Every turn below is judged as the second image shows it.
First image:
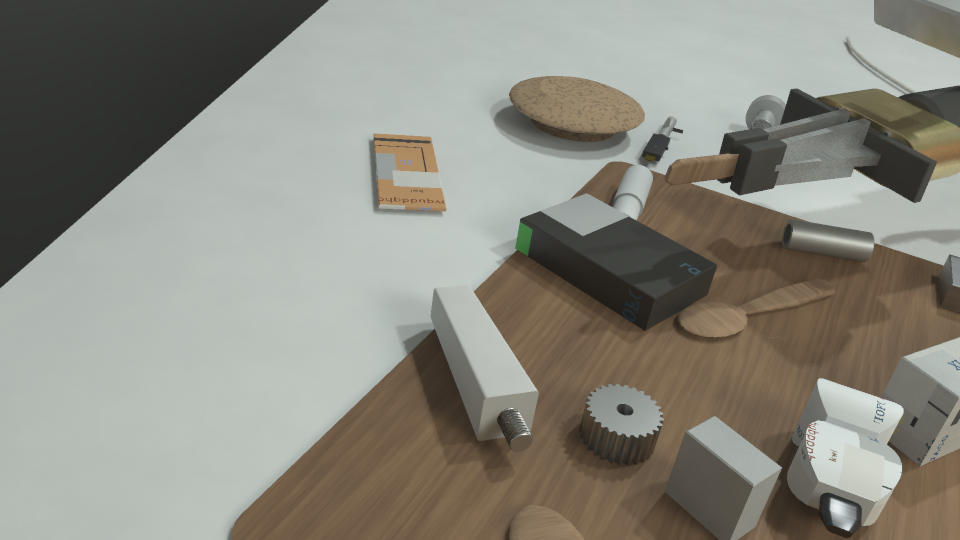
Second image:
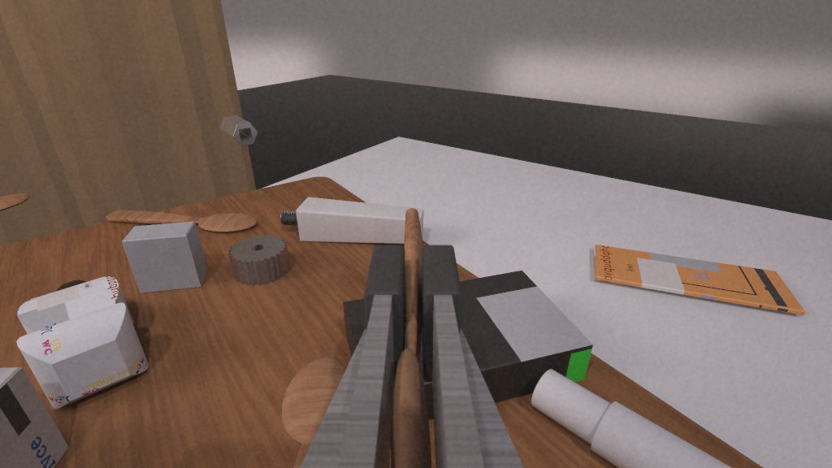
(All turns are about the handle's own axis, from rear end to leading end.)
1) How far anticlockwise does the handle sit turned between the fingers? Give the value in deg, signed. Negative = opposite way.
8
